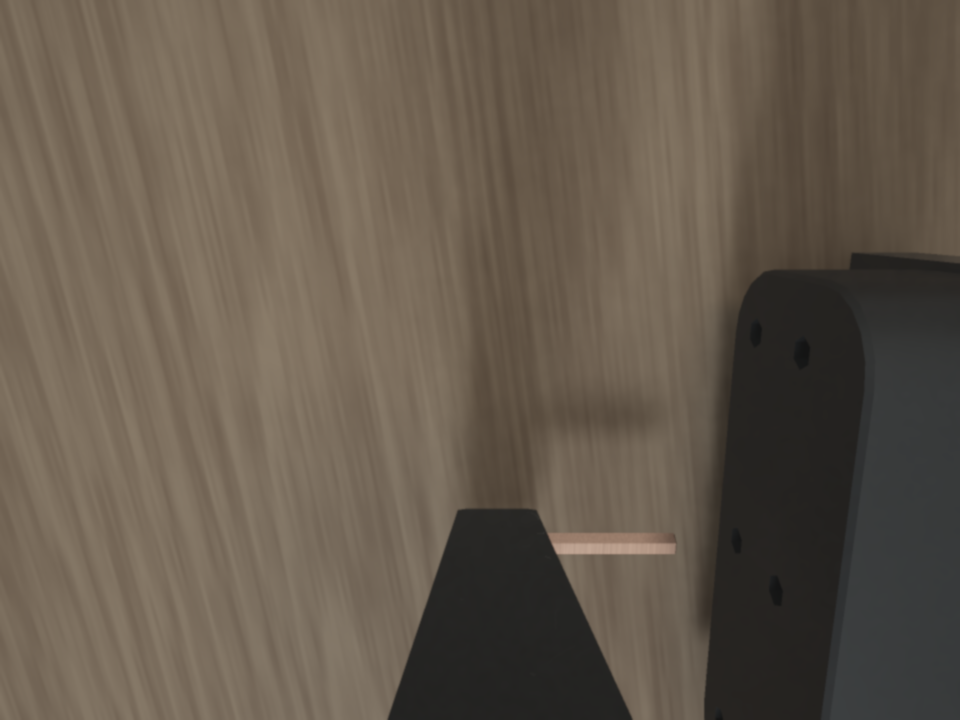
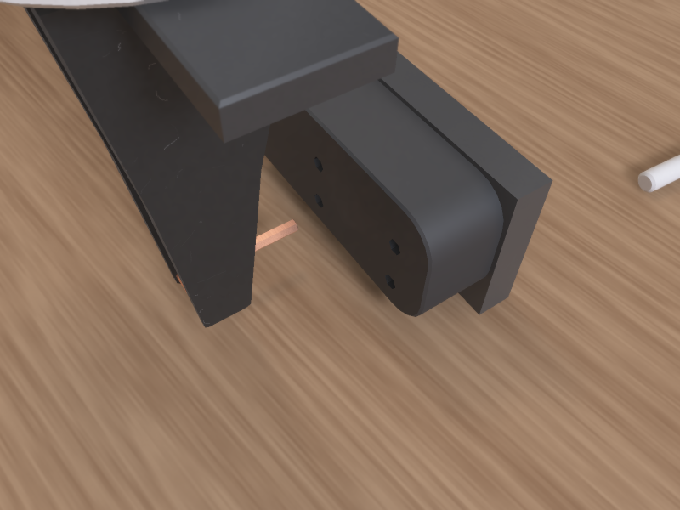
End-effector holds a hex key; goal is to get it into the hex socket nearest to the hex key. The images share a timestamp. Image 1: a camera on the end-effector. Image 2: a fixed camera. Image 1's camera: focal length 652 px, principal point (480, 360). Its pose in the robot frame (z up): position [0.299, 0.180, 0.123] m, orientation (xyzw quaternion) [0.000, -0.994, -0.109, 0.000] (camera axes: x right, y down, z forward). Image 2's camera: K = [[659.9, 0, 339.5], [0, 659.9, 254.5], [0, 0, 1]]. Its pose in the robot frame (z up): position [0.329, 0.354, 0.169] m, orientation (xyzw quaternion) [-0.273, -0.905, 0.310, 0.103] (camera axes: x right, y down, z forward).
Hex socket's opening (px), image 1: (736, 540)
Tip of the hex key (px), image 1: (673, 543)
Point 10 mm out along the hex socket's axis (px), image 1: (679, 540)
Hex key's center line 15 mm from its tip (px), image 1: (591, 543)
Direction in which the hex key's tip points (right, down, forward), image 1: [1.00, 0.00, 0.00]
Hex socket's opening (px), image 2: (318, 200)
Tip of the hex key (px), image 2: (295, 225)
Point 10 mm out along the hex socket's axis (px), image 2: (291, 214)
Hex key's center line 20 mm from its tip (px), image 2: (237, 252)
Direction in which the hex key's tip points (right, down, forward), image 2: [0.83, -0.43, 0.36]
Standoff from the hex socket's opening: 10.0 mm
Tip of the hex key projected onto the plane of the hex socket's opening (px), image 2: (322, 211)
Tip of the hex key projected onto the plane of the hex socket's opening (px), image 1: (728, 543)
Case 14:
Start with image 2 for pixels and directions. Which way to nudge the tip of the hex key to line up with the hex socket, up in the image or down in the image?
Up
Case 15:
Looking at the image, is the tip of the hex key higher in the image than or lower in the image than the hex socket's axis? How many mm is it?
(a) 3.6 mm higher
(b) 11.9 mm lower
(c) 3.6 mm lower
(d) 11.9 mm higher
c
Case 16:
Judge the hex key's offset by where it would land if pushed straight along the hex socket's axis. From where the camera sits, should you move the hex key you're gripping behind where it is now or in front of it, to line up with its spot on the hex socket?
In front
